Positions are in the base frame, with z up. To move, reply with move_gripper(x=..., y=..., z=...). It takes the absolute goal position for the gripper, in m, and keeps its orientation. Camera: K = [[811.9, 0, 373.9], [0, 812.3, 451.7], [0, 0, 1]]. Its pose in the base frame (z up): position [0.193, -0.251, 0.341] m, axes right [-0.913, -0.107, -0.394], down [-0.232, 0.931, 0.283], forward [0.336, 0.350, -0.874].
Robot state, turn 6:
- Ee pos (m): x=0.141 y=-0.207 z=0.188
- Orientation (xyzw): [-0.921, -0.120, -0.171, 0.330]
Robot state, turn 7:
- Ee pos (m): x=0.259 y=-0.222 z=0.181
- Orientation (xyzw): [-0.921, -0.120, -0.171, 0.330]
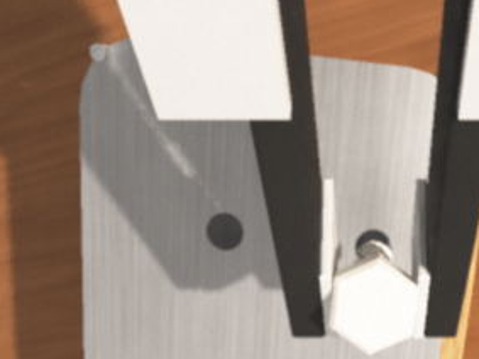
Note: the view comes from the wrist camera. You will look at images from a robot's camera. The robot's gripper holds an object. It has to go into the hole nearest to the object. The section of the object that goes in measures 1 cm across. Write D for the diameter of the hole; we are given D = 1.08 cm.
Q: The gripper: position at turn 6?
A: x=0.141 y=-0.207 z=0.188

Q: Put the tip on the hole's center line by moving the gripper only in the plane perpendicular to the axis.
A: move_gripper(x=0.259, y=-0.222, z=0.181)

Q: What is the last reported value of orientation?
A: [-0.921, -0.120, -0.171, 0.330]

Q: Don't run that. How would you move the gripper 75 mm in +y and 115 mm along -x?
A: move_gripper(x=0.144, y=-0.147, z=0.181)
